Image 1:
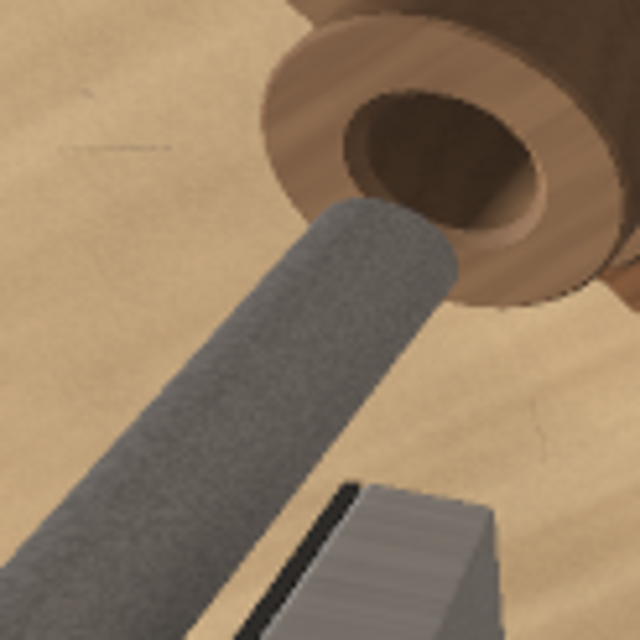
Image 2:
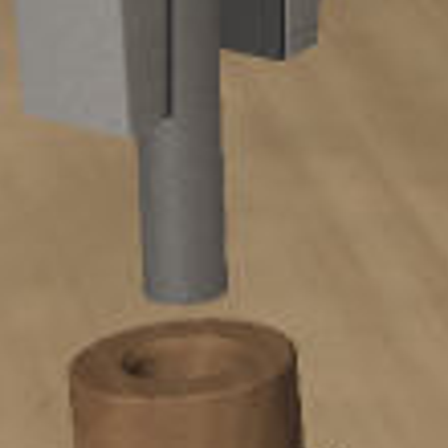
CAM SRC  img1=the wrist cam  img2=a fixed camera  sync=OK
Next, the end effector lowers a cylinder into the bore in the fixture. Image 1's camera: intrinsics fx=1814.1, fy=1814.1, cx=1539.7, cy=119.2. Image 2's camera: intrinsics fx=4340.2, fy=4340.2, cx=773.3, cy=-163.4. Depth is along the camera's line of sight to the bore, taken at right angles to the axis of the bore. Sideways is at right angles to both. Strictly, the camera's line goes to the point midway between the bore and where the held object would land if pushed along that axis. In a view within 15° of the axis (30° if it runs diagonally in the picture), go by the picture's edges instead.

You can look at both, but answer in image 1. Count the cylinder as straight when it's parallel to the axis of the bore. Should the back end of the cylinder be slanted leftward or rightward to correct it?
It should be slanted leftward.
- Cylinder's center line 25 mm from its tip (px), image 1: (127, 564)
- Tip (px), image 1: (387, 252)
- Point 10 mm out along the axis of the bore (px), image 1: (362, 263)
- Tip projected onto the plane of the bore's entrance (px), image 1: (446, 186)
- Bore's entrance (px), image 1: (445, 172)
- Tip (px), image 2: (185, 289)

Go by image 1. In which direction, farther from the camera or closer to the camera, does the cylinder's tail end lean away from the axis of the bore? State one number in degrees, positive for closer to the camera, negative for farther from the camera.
-3

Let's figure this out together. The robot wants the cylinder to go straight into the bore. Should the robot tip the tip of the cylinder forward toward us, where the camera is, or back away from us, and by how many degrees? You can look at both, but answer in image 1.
Back away from us, 3 degrees.
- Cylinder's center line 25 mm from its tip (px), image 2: (176, 52)
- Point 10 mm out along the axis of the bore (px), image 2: (173, 263)
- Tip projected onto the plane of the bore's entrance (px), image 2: (191, 358)
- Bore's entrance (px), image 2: (182, 357)
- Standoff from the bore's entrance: 7 mm

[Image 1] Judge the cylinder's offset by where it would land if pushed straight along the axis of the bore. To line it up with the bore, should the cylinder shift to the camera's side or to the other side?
the camera's side

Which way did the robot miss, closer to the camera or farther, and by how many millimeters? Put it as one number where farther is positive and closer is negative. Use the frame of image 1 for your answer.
+1 mm
